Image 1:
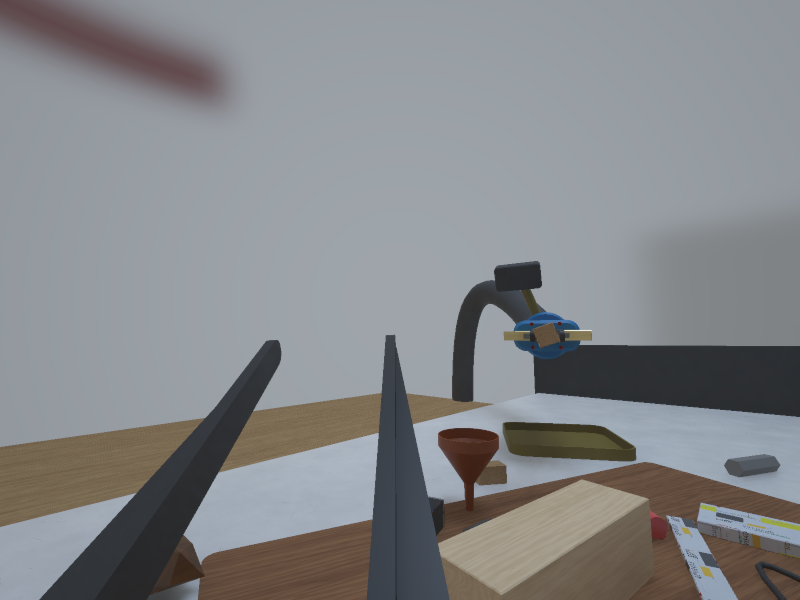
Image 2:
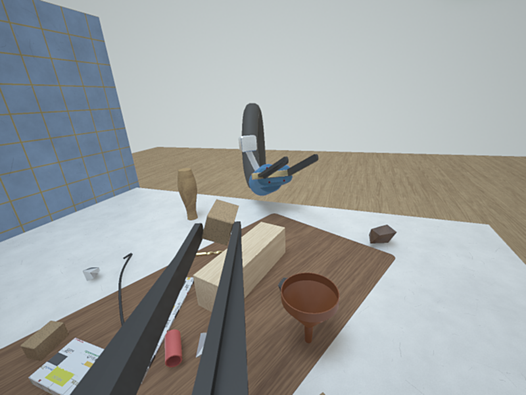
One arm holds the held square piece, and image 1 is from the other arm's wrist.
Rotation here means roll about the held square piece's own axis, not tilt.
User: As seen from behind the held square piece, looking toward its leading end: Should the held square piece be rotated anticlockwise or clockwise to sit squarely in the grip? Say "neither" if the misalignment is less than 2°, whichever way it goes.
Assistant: anticlockwise

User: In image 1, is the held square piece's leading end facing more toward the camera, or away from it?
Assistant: toward

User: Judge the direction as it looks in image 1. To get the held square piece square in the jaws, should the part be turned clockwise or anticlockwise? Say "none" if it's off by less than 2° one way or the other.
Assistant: clockwise
